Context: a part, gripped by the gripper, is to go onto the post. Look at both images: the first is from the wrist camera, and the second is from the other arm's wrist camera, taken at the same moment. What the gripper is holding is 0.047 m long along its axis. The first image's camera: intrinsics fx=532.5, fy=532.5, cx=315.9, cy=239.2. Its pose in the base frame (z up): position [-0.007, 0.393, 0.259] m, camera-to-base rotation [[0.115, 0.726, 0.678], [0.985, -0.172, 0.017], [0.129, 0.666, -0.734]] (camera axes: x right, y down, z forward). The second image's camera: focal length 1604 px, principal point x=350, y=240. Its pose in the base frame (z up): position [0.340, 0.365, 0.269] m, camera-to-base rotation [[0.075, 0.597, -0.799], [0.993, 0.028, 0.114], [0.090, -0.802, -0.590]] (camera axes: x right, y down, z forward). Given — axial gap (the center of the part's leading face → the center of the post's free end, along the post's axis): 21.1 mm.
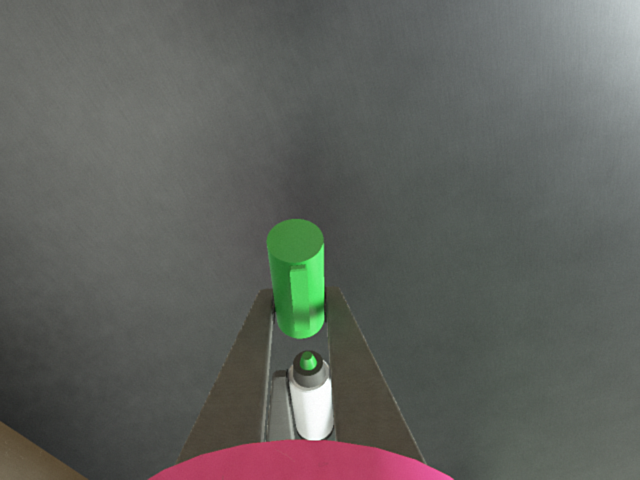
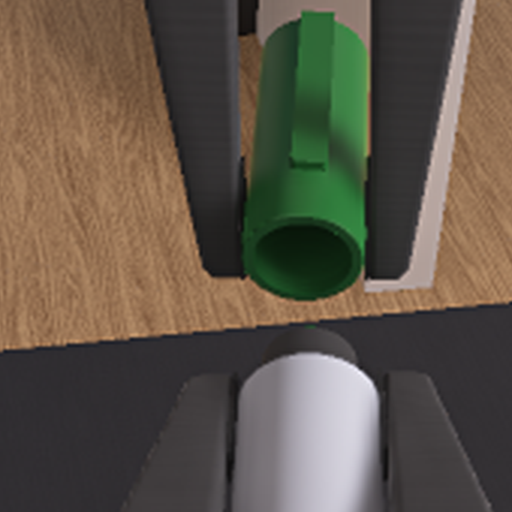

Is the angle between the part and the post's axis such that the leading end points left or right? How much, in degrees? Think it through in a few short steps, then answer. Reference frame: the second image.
Leading end at x=302, y=259
30 mm back along its center line: x=310, y=127
If it were straight, that would be at x=304, y=146
The difference has a component of 5.6 px right
At about 6.23 px/mm, that's 5.6 / 6.23 = 0.9 mm
Its rear end leans asin(0.9 / 30) = 2° that way, so its leading end points left
=> 2 degrees left
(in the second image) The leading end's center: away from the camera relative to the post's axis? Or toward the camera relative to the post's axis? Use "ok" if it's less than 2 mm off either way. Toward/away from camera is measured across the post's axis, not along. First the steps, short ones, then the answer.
The second image: leading end at x=302, y=259, post at x=309, y=338
The first image: leading end at x=300, y=317, post at x=307, y=355
Let g be the gap along the axis, d the offset away from the second image's camera, and s the offset to the right in the second image
s ≈ -1.1 mm
In the second image it looks 11.5 mm out along the axis: 0.65 g - 0.76 d = 11.5
In the first image it looks 14.5 mm out along the axis: 0.57 g + 0.82 d - 0.03 s = 14.5
Solving: g = 21.1 mm, d = 2.9 mm
=> away
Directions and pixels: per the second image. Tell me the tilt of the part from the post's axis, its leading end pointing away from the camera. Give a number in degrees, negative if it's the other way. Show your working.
Leading end at x=302, y=259
30 mm back along its center line: x=310, y=127
If it were straight, that would be at x=304, y=146
The difference has a component of 19.7 px toward the camera
At about 5.22 px/mm, that's 19.7 / 5.22 = 3.8 mm
Its rear end leans asin(3.8 / 30) = 7° that way, so its leading end points away from the camera
=> 7
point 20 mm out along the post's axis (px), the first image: x=303, y=325
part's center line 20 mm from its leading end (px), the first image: x=298, y=288
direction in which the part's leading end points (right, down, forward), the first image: [0.01, 0.64, 0.77]
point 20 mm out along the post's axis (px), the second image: x=310, y=248
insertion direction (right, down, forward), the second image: [0.01, 0.60, -0.80]
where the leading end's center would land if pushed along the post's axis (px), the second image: x=301, y=354
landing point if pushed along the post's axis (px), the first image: x=304, y=350
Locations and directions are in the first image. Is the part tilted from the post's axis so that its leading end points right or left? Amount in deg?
1 degree left
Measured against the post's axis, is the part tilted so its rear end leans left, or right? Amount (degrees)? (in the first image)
1 degree right
